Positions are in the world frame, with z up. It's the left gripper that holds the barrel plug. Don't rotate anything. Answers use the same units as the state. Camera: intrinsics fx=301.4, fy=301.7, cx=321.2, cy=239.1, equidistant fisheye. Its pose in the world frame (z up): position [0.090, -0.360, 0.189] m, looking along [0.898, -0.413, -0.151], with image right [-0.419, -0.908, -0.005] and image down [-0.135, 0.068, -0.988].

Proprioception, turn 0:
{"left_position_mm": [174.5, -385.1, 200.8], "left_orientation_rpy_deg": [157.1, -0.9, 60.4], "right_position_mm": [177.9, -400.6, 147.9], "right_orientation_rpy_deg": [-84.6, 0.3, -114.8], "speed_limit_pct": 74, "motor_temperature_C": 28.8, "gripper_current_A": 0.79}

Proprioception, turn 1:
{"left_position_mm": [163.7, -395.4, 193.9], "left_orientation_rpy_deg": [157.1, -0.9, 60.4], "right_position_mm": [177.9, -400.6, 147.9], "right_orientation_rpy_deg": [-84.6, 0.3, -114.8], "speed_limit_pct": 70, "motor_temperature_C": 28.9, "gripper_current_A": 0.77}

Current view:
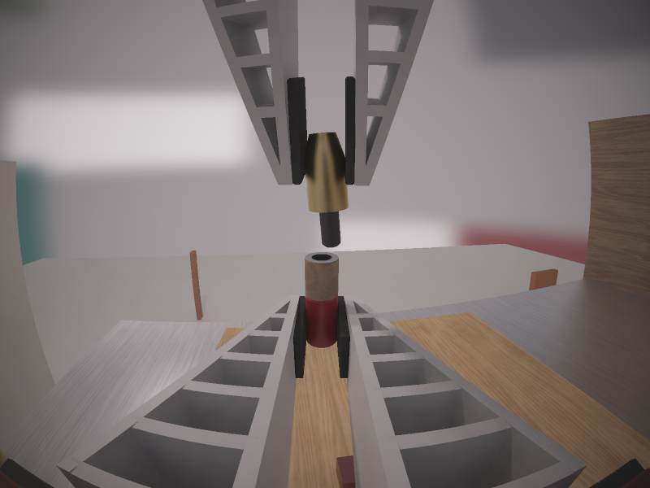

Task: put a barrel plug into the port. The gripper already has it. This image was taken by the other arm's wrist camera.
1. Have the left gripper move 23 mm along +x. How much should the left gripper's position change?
[23.0, 0.0, 0.0]

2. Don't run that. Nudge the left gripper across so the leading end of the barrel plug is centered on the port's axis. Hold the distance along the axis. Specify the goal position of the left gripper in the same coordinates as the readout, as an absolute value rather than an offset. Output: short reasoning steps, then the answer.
Now at [163.7, -395.4, 193.9]
Move by [3.2, 1.7, 0.3]
x: 163.7 + 3.2 = 166.9
y: -395.4 + 1.7 = -393.7
z: 193.9 + 0.3 = 194.2
So: [166.9, -393.7, 194.2]

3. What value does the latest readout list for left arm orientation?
[157.1, -0.9, 60.4]
